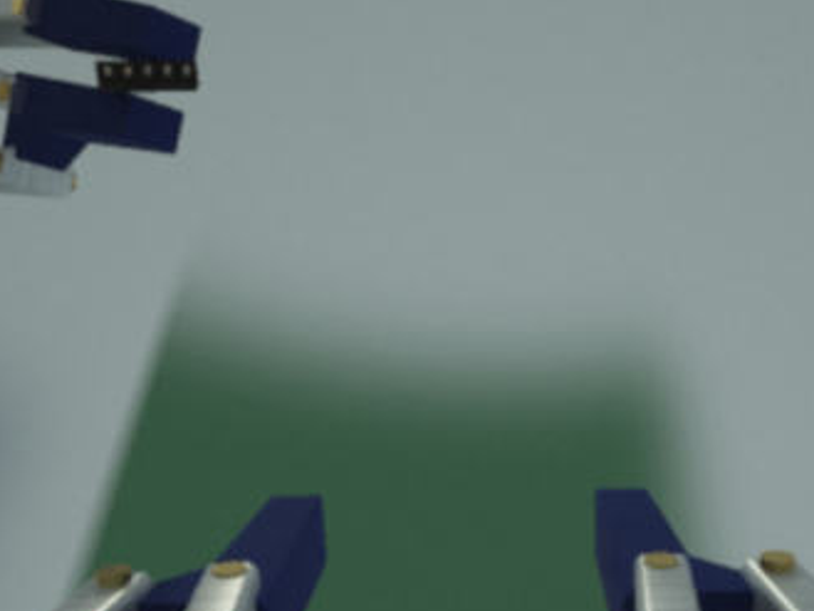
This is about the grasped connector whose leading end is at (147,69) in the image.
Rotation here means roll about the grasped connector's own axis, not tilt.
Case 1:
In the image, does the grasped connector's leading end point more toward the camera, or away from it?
Toward
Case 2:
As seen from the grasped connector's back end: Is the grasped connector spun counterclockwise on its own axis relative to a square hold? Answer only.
No
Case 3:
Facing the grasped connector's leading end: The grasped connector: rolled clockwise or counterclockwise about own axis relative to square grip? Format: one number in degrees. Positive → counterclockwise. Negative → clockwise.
17.9
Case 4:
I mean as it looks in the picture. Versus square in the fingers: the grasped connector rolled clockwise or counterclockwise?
Counterclockwise
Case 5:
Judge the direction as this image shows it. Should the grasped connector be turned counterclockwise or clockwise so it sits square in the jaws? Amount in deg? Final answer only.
Clockwise, 17.9 deg
